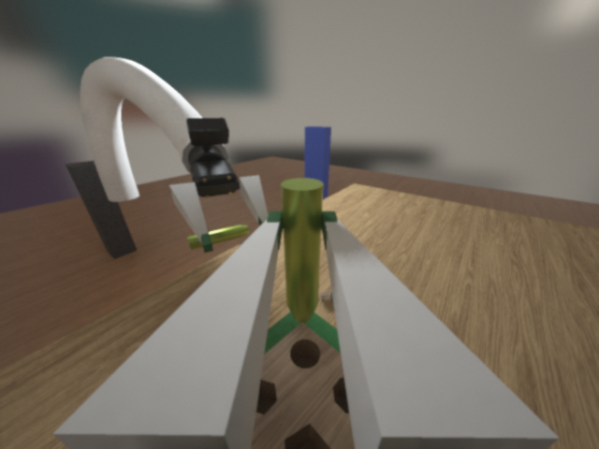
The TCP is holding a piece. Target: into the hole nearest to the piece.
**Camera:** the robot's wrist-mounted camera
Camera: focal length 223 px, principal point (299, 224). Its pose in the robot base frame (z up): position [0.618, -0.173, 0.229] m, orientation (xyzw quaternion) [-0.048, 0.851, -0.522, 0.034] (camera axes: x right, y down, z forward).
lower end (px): (302, 314)
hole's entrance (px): (305, 353)
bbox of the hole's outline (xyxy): [290, 339, 320, 368]
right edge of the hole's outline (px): (320, 353)
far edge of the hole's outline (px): (305, 339)
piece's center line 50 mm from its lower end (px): (302, 266)
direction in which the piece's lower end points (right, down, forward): [0.01, 0.89, 0.45]
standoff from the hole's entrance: 40.6 mm
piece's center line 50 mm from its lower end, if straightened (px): (302, 266)
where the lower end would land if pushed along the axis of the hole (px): (302, 346)
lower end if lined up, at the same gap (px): (305, 321)
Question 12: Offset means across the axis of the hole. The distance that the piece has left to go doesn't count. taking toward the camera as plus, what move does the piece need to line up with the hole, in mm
+6.3 mm
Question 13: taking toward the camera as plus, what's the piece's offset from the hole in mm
-6.3 mm
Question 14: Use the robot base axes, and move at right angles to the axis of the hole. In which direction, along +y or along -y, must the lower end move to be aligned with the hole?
+y
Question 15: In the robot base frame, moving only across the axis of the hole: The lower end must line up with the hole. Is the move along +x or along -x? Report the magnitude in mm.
-x, 3.1 mm
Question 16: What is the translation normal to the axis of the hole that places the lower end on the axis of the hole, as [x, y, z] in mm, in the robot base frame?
[-3.1, 6.0, 0.0]
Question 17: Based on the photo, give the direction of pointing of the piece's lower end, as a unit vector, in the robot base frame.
[0.00, 0.00, -1.00]
